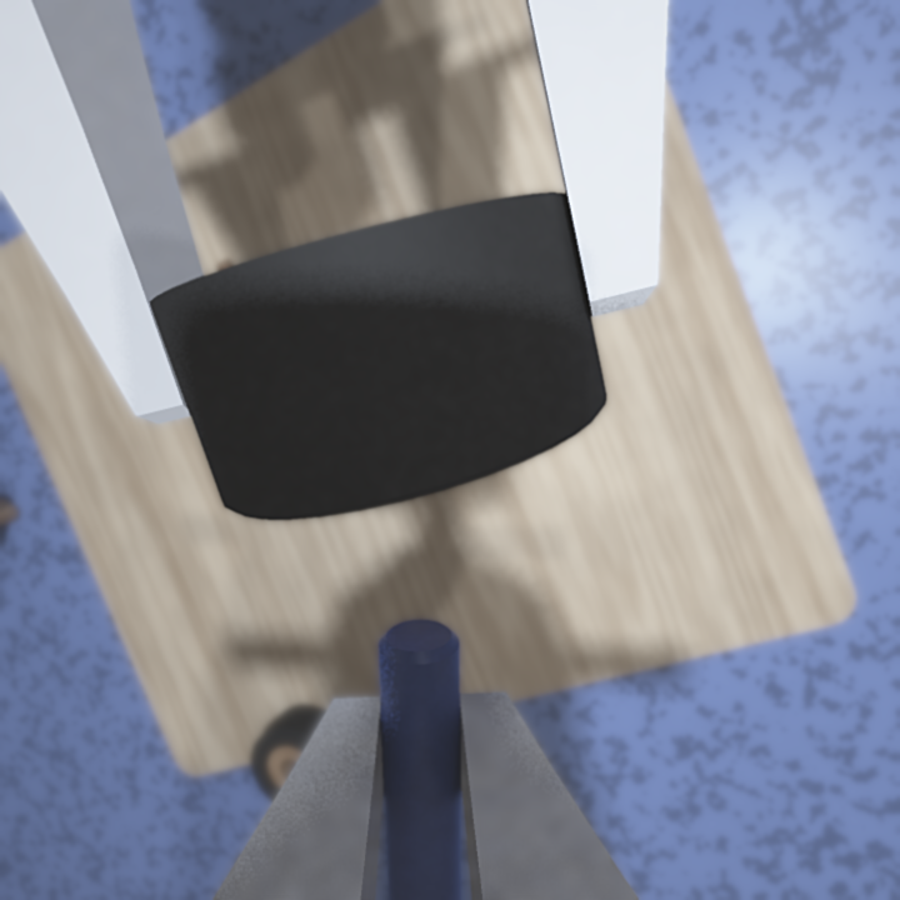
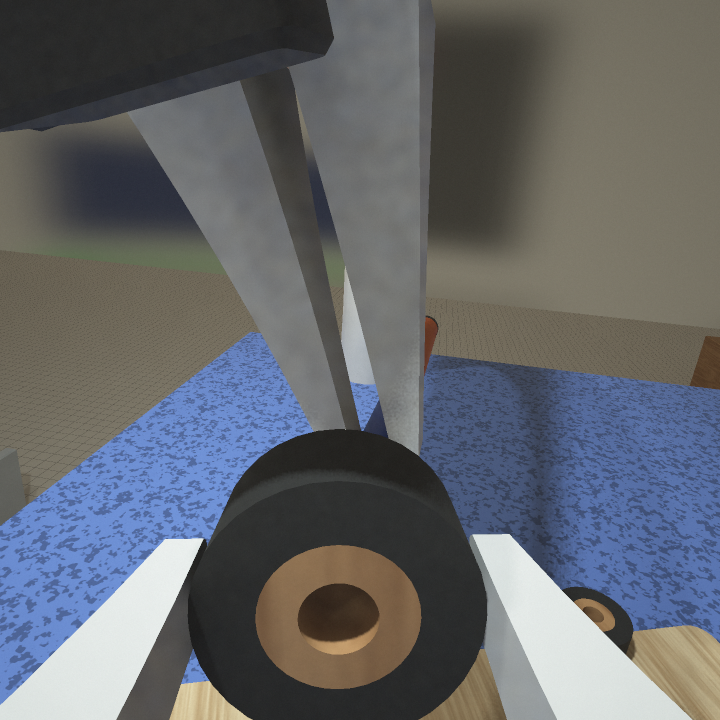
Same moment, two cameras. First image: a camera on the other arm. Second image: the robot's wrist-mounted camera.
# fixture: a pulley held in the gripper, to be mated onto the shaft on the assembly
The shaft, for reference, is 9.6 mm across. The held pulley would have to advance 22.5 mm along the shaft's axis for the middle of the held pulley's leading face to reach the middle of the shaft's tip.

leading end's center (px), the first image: [416, 444]
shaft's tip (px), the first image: [418, 634]
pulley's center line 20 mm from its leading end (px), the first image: [364, 258]
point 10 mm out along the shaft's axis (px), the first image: [417, 553]
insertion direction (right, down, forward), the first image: [0.01, 0.97, 0.22]
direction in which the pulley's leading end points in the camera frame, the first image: [0.25, 0.94, 0.23]
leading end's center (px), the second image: [340, 538]
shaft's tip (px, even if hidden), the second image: [365, 475]
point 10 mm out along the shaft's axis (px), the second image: [355, 499]
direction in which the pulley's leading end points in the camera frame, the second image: [-0.03, -0.21, 0.98]
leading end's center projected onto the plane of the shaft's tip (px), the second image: [364, 477]
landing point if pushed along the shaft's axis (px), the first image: [420, 632]

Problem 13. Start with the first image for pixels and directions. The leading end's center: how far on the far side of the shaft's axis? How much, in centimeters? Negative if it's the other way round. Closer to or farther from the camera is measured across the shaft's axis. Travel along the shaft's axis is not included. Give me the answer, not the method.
0.0

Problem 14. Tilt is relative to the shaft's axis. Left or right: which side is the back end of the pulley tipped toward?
Left

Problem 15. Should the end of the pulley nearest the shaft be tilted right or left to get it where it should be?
left

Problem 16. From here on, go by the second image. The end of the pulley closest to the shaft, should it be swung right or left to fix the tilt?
It should be swung right.

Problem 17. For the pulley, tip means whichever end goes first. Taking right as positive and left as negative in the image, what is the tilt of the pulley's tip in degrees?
-12°

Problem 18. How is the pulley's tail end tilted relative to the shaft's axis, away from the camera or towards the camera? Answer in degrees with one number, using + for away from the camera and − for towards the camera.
-8

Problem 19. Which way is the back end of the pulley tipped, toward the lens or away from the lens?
Toward the lens
